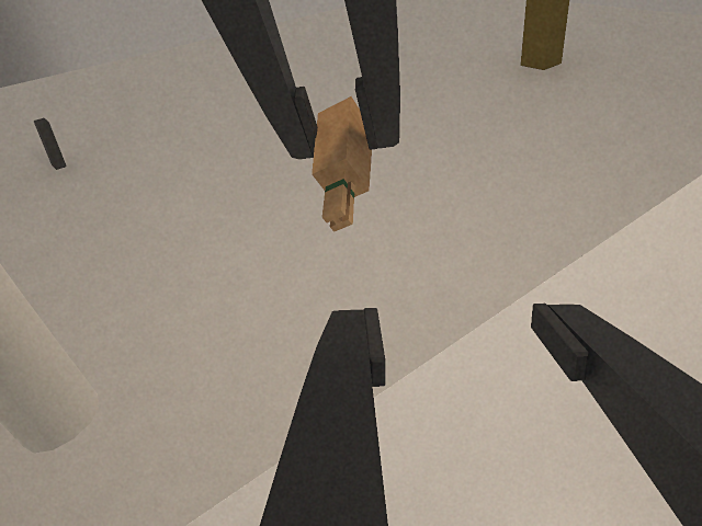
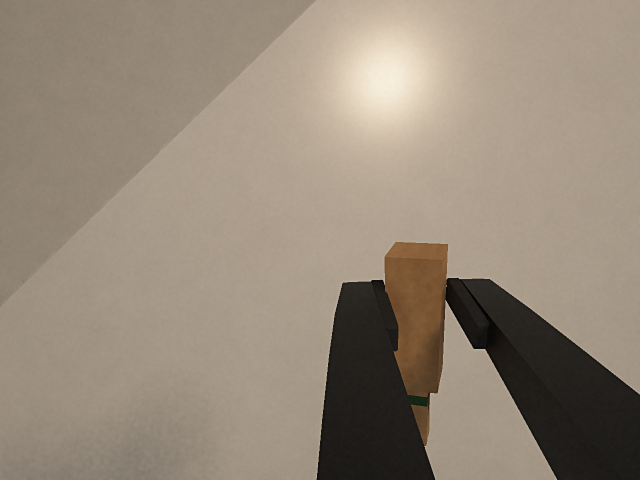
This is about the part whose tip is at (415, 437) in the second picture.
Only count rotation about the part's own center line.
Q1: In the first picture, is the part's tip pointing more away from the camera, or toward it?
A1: toward

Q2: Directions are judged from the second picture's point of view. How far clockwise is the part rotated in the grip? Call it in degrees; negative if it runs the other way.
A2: 19.1
